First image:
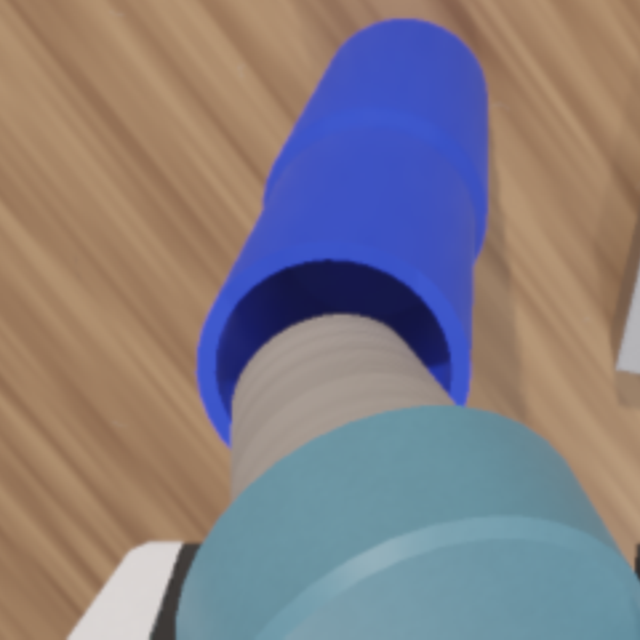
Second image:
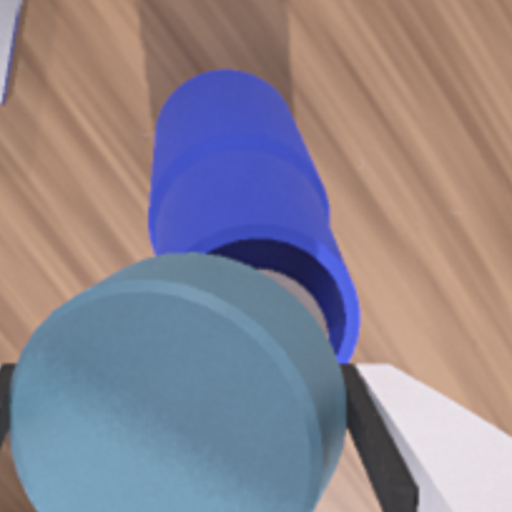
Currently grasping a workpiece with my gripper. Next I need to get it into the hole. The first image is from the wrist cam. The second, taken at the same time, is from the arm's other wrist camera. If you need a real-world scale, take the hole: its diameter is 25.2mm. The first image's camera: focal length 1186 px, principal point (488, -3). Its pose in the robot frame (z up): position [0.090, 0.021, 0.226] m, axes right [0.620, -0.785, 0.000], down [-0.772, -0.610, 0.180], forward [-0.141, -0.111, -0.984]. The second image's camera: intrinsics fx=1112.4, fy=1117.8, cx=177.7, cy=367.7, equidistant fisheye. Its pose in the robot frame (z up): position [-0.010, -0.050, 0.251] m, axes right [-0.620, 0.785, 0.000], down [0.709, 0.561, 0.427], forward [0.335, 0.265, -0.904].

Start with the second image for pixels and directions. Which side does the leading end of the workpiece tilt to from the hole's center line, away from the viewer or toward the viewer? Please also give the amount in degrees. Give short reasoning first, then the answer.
Leading end at (259, 339)
30 mm back along its center line: (187, 413)
If it were straight, that would be at (276, 449)
The difference has a component of 41.1 px toward the viewer
At about 7.99 px/mm, that's 41.1 / 7.99 = 5.1 mm
Its tail end leans asin(5.1 / 30) = 10° that way, so its leading end points away from the viewer
=> away, 10 degrees

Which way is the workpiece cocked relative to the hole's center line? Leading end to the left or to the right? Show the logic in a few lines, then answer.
Leading end at (259, 339)
30 mm back along its center line: (187, 413)
If it were straight, that would be at (276, 449)
The difference has a component of 82.6 px to the left
At about 9.06 px/mm, that's 82.6 / 9.06 = 9.1 mm
Its tail end leans asin(9.1 / 30) = 18° that way, so its leading end points to the right
=> right
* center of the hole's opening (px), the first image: (333, 370)
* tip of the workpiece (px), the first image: (326, 398)
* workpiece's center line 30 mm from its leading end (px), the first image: (405, 621)
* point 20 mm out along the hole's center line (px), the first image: (304, 479)
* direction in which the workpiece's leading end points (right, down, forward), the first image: [-0.33, -0.28, 0.90]
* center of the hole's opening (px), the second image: (256, 324)
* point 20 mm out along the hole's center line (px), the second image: (266, 388)
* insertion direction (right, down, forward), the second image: [0.00, -0.43, 0.90]
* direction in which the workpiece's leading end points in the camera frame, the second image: [0.33, -0.30, 0.90]
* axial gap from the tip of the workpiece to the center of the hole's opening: 5.5 mm
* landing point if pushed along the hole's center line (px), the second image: (256, 323)
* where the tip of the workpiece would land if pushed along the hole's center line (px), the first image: (333, 372)

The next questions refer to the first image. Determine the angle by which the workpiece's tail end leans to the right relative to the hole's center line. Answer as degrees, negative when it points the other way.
20
